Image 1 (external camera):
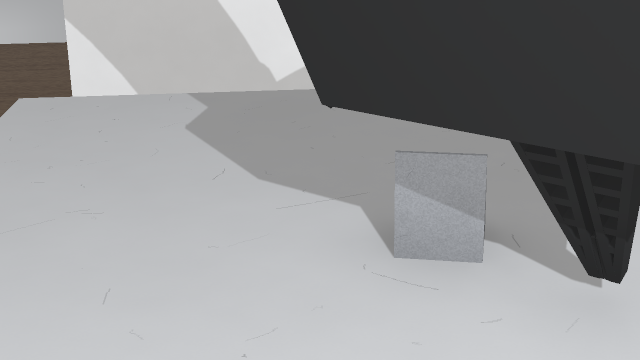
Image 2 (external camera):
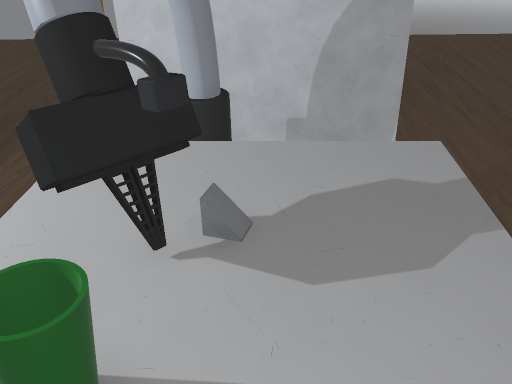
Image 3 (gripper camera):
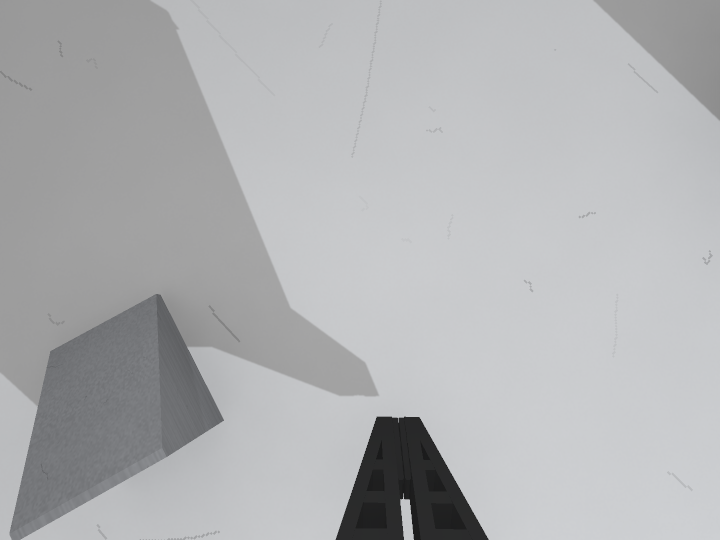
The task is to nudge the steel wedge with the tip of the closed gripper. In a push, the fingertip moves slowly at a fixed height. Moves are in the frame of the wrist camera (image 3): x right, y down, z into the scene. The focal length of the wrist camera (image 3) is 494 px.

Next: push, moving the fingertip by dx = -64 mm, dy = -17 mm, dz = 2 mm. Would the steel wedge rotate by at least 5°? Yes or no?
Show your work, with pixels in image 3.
The push goes from (397, 426) to (156, 360).
In image 3, it goes mostly left.
The center of mass is at (124, 411). Projected to the push's height, it's at (134, 408).
The push's line passes above the center of mass.
Pushing left, above the center of mass, turns it counterclockwise.
Answer: Yes

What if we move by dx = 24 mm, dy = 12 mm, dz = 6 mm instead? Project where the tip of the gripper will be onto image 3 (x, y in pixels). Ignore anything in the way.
(484, 465)

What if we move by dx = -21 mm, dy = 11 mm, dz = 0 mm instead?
(316, 468)

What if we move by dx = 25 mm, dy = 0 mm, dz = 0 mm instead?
(491, 426)

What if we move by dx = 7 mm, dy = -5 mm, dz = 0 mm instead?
(425, 408)
